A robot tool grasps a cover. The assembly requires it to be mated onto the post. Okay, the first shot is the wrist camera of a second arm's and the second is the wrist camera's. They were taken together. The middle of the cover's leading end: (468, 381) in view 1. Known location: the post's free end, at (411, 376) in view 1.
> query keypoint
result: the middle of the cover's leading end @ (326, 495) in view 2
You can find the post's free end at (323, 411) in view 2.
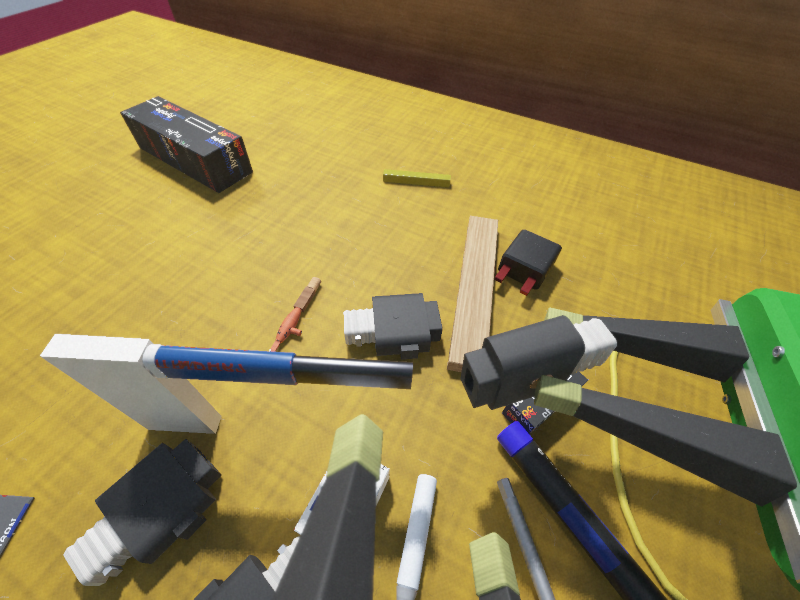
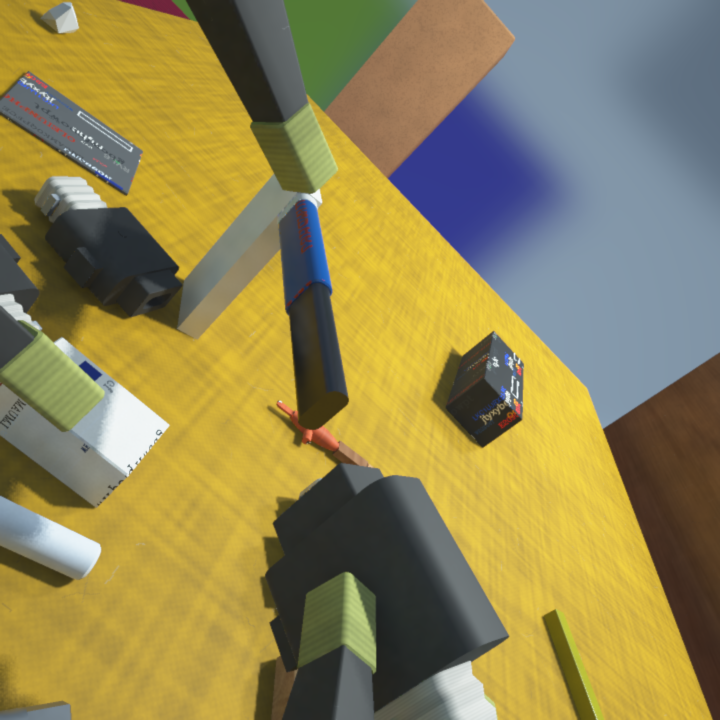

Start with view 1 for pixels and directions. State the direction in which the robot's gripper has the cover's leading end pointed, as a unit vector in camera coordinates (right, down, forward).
[-0.96, 0.26, -0.14]

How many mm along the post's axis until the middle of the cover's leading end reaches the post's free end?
26 mm

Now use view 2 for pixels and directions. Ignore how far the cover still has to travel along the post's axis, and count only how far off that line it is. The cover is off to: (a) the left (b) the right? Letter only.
a

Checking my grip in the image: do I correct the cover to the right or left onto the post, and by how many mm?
Right, 2 mm

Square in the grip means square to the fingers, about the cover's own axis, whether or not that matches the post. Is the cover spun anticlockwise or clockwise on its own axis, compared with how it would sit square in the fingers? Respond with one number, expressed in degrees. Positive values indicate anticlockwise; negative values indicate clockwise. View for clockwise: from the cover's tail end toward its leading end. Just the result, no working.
+10

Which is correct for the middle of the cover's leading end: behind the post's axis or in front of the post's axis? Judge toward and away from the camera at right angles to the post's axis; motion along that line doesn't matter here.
behind

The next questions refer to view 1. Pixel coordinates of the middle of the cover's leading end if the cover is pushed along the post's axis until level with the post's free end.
(411, 378)

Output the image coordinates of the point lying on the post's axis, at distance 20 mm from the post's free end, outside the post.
(455, 378)

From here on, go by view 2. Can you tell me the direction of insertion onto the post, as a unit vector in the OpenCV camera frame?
[-0.14, -0.66, 0.74]

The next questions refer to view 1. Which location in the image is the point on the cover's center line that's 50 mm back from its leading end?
(566, 351)

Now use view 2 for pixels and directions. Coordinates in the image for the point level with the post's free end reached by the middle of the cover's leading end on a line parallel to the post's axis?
(317, 417)

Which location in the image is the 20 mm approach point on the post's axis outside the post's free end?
(330, 467)

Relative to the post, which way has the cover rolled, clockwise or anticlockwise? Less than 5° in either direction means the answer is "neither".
neither

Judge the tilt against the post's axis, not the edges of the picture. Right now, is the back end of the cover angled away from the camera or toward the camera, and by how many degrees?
Away from the camera, 12 degrees

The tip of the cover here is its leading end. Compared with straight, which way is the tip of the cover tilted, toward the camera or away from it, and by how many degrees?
Toward the camera, 12°
